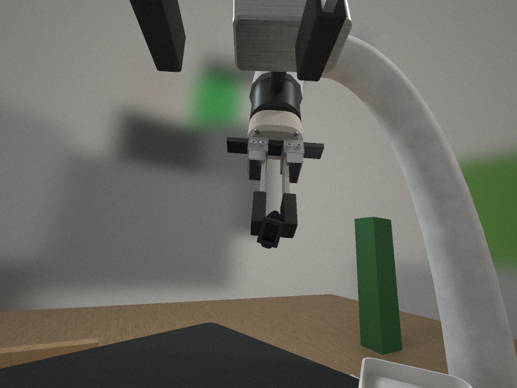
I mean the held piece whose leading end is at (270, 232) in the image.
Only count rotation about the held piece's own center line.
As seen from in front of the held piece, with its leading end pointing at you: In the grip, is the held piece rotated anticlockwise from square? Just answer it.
no
